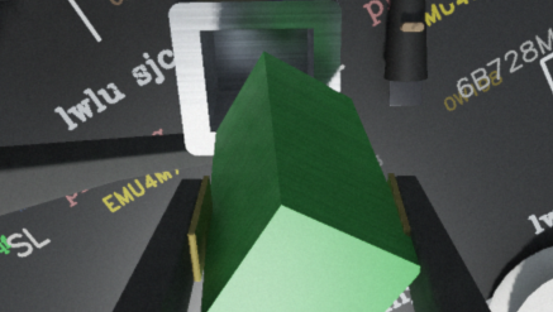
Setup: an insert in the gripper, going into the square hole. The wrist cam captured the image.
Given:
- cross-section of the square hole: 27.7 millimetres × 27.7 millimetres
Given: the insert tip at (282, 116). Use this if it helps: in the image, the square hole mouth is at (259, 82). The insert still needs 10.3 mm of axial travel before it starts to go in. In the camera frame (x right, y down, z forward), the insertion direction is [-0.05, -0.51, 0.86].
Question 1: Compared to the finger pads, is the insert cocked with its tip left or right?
Left

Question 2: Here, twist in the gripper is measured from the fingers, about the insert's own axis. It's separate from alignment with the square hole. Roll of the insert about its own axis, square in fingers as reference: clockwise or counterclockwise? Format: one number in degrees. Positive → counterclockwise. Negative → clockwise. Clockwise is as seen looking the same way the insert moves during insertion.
-32

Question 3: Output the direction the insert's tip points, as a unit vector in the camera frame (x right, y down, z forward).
[-0.10, -0.51, 0.86]

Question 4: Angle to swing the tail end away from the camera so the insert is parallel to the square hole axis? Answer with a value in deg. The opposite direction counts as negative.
0

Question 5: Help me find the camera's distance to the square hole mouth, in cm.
14.3 cm

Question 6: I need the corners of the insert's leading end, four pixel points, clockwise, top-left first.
(263, 50), (351, 98), (299, 173), (214, 134)

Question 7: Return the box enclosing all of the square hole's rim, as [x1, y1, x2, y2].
[198, 28, 313, 132]

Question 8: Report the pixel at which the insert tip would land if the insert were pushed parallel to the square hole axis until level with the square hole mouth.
(282, 99)

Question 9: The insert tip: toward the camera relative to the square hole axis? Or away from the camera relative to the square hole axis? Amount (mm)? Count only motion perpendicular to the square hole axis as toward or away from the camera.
4.4 mm away

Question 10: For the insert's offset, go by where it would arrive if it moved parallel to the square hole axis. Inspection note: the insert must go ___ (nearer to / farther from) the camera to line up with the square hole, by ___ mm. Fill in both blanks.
Nearer to, 4.4 mm

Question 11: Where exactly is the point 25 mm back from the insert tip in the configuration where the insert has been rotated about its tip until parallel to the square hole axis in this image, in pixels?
(284, 169)

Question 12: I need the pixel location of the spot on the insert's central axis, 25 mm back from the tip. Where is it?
(291, 169)

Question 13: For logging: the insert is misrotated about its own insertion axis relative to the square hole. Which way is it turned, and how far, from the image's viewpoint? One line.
clockwise 32 degrees

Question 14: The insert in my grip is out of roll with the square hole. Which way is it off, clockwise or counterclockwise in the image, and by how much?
Clockwise, by 32°.

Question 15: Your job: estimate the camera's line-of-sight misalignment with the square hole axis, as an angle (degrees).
22

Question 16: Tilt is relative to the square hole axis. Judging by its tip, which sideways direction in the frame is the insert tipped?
Left

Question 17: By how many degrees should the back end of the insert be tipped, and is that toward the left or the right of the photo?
3°, toward the left.
